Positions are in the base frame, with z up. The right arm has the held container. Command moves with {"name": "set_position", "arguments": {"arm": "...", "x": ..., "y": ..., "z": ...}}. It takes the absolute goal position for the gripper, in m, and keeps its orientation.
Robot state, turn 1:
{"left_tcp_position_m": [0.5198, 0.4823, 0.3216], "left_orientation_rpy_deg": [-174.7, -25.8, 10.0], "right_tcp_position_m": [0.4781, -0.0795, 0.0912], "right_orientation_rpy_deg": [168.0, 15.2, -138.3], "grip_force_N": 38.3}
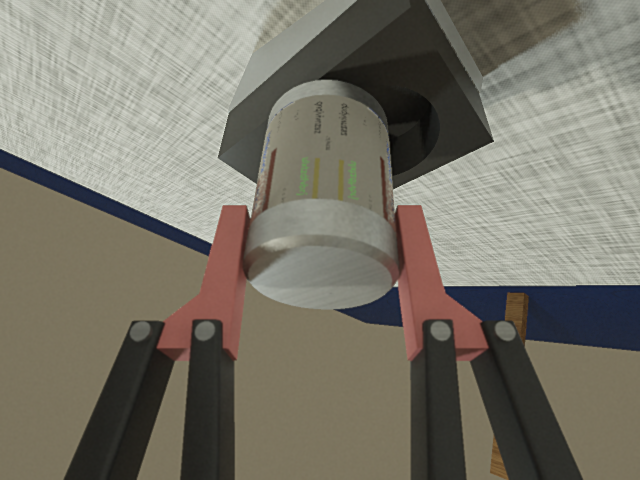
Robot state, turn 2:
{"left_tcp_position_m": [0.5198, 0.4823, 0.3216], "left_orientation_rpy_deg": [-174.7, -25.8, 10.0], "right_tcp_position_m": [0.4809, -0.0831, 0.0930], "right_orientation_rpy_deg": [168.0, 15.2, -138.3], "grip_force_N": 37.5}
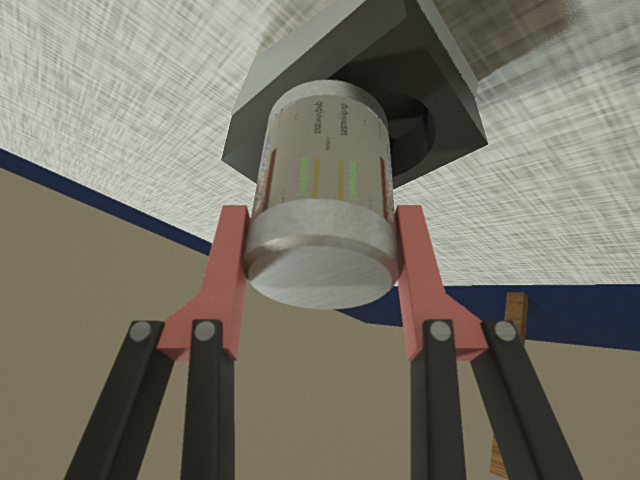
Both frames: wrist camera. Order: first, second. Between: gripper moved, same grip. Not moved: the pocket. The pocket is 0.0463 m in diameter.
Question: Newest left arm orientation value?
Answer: [-174.7, -25.8, 10.0]
